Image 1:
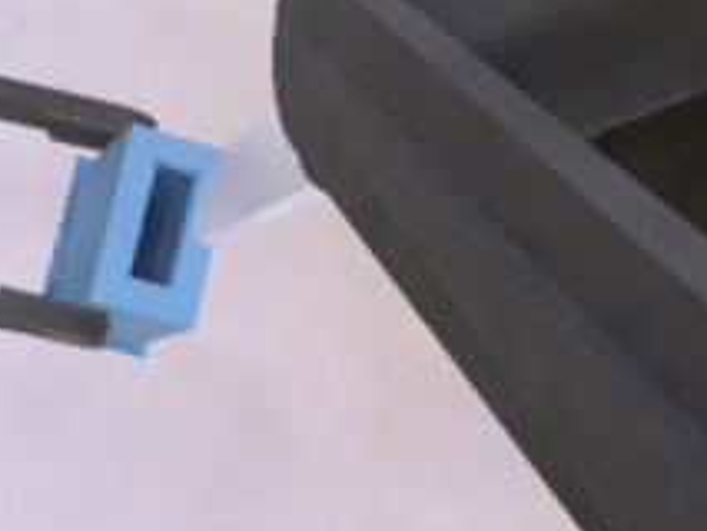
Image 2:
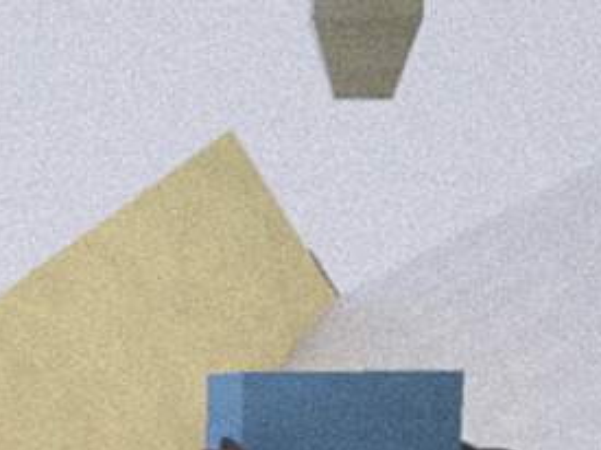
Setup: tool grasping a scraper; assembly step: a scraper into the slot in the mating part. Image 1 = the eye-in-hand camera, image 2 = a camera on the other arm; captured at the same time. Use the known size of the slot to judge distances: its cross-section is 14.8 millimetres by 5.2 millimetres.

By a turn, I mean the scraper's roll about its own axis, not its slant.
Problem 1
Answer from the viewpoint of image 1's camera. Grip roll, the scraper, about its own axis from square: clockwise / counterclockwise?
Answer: clockwise
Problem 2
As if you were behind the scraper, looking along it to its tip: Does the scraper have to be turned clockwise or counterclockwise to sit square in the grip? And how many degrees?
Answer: 20 degrees counterclockwise
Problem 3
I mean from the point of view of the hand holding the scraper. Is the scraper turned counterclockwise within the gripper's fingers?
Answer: no
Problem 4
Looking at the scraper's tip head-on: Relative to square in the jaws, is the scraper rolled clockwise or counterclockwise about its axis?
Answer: counterclockwise
